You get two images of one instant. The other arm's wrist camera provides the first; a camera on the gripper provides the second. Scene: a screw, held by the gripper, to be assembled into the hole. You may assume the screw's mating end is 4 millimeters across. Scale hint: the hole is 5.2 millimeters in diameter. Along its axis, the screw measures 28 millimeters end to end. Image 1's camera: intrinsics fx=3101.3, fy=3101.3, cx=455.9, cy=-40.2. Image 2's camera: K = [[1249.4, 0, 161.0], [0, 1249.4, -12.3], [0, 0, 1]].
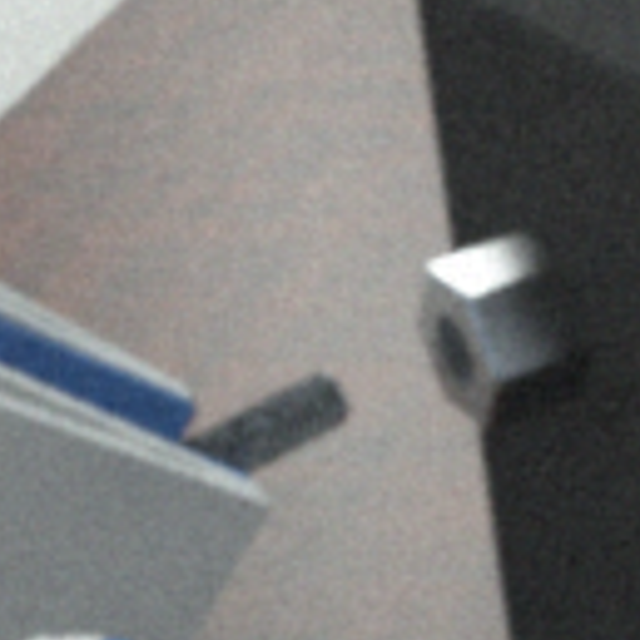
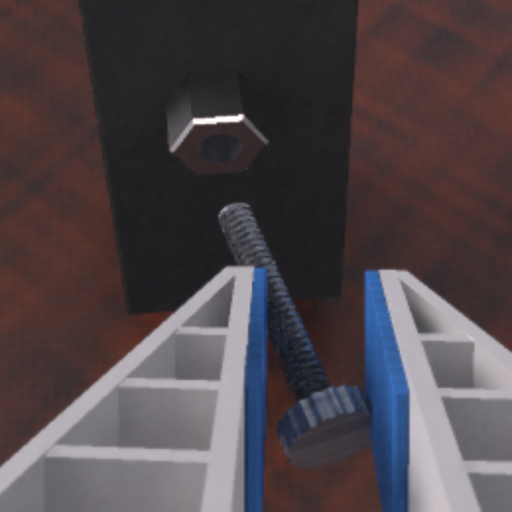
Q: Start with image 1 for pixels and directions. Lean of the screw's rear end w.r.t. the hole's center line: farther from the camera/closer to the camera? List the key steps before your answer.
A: If it were straight, the screw would be seen about 70° from end-on
It's seen about 58° from end-on
Its rear end leans 70 - 58 = 12° closer to the camera, so its tip points farther from the camera
Answer: Closer
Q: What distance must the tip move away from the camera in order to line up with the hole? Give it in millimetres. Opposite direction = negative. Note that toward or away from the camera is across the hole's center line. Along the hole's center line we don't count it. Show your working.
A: Image 1: tip at (330, 397), hole at (454, 350)
Image 2: tip at (234, 213), hole at (219, 148)
Let g be the gap along the axis, d the offset away from image 1's camera, and s the offset downward in image 1
s ≈ 0.0 mm
In image 1 it looks 8.6 mm out along the axis: 0.92 g + 0.38 d = 8.6
In image 2 it looks 0.8 mm across the axis (right is positive): -0.89 d + 0.45 s = 0.8
Solving: g = 9.7 mm, d = -0.9 mm
Answer: 0.9
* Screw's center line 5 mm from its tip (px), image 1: (272, 428)
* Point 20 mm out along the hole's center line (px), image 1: (183, 451)
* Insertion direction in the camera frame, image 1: [0.87, -0.27, 0.42]
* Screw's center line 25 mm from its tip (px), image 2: (321, 412)
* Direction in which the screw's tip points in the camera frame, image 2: [-0.30, -0.64, 0.71]
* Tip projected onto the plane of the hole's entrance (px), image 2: (225, 145)
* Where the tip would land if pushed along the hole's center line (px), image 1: (459, 349)
